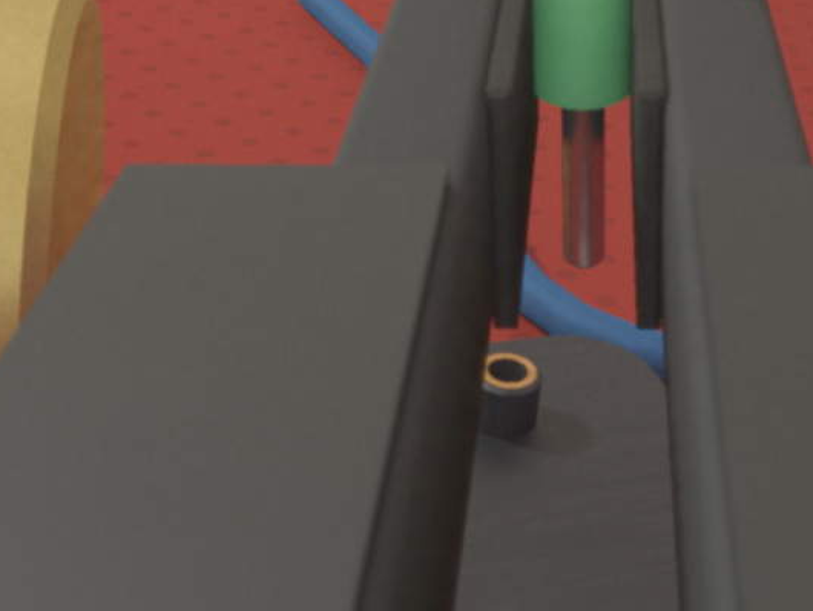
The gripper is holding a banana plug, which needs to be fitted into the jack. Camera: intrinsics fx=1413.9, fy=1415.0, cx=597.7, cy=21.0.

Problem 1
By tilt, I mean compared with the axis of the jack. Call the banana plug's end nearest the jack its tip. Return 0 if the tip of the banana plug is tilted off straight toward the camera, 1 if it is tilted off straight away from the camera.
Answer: 1
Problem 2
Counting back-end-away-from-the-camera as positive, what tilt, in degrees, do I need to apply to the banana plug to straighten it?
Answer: 2 degrees
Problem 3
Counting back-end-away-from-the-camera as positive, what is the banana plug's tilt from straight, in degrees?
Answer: -2 degrees
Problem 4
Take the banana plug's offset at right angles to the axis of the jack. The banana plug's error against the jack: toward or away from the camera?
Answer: Toward
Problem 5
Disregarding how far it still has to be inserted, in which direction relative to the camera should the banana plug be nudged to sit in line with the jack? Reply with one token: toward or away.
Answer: away
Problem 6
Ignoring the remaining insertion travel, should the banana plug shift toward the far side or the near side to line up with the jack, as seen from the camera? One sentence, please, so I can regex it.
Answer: It should shift toward the far side.
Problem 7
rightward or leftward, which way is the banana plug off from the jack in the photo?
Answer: rightward
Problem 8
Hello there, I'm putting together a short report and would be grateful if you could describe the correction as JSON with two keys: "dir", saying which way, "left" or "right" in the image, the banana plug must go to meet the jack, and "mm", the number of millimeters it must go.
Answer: {"dir": "left", "mm": 6}
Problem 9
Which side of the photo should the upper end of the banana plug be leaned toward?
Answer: The right.
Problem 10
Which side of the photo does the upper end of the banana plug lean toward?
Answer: The left.
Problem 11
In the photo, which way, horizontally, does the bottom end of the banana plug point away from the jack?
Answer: Right
